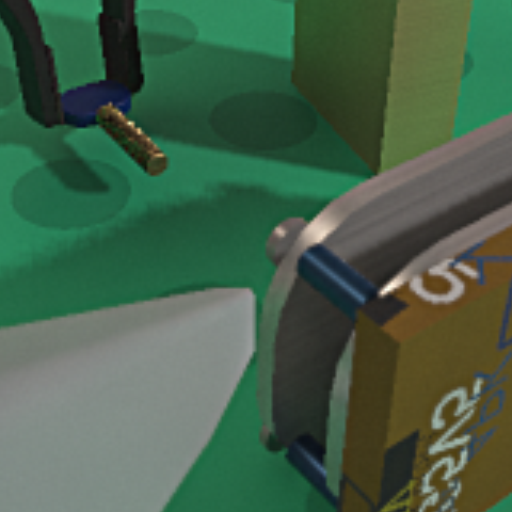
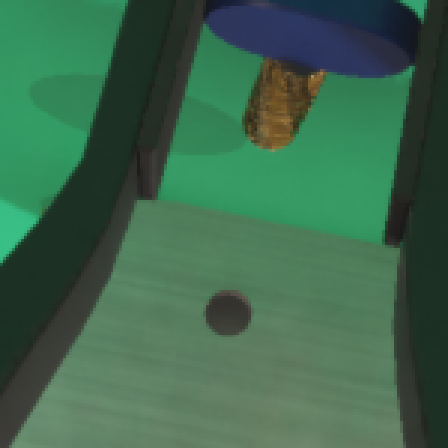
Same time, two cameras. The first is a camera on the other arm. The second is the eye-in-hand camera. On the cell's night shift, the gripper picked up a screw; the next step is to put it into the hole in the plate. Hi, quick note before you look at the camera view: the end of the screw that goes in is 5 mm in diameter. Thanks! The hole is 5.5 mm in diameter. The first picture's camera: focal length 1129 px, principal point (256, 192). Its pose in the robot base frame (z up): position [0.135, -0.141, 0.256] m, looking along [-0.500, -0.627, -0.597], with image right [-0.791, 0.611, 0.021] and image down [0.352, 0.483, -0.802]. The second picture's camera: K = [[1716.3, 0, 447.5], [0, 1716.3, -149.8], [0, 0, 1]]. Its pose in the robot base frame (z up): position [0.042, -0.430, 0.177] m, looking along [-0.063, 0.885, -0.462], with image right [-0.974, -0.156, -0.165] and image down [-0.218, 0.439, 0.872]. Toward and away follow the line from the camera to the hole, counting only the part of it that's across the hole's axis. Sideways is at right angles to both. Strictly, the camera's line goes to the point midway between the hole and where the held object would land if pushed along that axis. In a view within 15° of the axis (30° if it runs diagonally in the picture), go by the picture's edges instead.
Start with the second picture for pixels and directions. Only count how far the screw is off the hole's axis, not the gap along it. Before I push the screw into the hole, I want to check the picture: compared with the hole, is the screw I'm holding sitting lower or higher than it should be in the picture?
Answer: higher

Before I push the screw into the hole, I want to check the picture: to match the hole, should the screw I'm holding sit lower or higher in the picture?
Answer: lower

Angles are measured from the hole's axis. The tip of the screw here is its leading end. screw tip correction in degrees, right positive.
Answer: 3

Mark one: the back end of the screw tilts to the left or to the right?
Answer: right

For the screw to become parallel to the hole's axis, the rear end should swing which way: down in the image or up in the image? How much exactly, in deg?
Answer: 1° up

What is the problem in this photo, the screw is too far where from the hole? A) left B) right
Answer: B

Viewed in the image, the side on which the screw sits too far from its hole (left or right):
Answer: Right
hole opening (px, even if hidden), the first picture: (391, 345)
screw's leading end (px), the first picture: (158, 165)
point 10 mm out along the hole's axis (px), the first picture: (347, 308)
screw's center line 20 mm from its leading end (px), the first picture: (107, 116)
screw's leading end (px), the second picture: (270, 123)
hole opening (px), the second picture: (228, 312)
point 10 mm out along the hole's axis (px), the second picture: (232, 294)
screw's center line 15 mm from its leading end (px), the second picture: (293, 69)
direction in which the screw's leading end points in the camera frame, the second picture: [-0.21, 0.42, 0.88]
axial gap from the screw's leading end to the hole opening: 63.6 mm
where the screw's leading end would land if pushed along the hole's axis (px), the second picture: (235, 284)
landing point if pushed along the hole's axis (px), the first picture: (389, 360)
